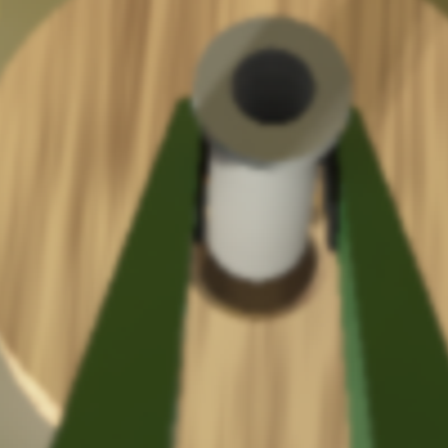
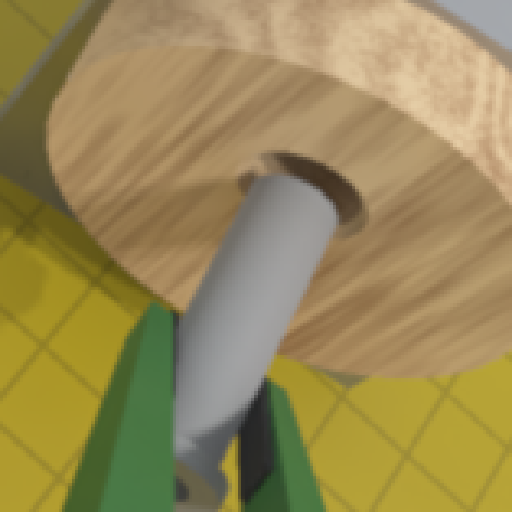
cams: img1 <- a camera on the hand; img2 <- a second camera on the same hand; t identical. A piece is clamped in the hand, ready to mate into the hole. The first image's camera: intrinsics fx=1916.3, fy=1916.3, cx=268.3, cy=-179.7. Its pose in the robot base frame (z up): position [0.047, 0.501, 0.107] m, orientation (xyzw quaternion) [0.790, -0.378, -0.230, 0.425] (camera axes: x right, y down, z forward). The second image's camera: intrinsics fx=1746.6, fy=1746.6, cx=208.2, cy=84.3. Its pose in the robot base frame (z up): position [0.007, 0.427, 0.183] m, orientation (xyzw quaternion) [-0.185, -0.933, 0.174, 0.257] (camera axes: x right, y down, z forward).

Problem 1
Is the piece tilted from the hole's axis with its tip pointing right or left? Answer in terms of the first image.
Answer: Left

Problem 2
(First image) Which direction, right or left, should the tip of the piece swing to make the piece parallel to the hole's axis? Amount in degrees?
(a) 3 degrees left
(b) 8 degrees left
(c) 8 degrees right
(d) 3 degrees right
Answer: d

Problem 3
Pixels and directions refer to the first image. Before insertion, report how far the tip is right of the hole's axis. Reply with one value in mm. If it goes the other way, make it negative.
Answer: 0.0

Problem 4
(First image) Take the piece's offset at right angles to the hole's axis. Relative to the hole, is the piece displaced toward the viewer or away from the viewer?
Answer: Away from the viewer

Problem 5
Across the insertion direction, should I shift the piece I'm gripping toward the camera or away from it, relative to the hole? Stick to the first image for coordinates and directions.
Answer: I should shift it toward the camera.
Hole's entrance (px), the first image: (257, 249)
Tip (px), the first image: (257, 230)
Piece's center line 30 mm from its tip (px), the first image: (272, 94)
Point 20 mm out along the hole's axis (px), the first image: (255, 164)
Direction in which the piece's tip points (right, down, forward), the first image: [-0.04, 0.53, 0.85]
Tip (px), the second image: (293, 205)
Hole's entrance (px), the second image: (301, 196)
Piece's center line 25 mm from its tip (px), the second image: (186, 419)
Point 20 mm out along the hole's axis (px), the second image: (226, 369)
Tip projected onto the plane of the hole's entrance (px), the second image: (294, 203)
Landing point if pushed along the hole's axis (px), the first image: (257, 232)
